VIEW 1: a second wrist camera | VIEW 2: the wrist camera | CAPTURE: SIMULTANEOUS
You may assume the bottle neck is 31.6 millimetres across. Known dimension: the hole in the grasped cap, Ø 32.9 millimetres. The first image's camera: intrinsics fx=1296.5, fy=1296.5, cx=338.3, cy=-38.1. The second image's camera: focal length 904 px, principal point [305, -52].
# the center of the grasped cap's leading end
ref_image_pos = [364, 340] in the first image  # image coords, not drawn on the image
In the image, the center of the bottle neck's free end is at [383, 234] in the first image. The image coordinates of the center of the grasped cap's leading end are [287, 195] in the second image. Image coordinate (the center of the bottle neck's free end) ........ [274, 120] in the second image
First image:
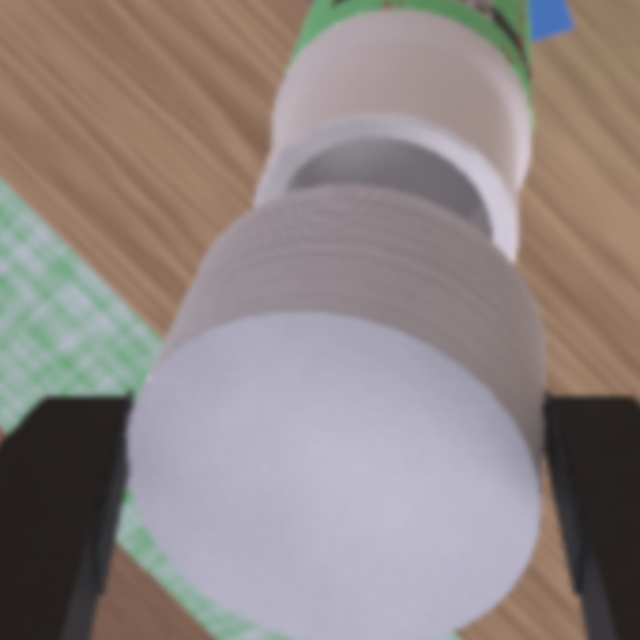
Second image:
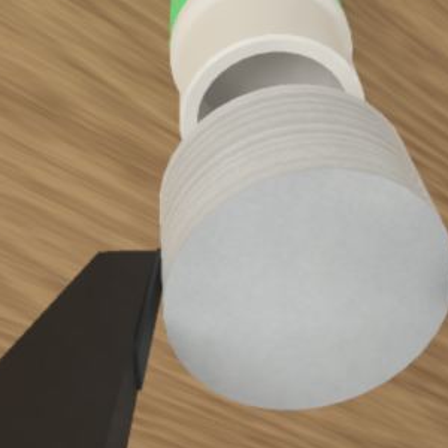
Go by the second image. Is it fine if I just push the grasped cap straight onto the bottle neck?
Not yet. Swing the grasped cap's rear end 2.5 degrees to the left, pivoting on its leading end. Then push it straight on.
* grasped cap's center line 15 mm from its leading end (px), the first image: [339, 441]
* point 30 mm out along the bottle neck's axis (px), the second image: [295, 236]
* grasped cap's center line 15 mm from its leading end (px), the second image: [305, 263]
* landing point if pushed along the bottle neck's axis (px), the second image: [274, 121]
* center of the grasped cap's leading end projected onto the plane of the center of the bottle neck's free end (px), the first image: [383, 232]

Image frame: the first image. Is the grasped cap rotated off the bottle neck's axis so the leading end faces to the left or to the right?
right

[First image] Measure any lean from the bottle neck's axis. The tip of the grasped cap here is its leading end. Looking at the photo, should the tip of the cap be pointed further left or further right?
It should be pointed further left.
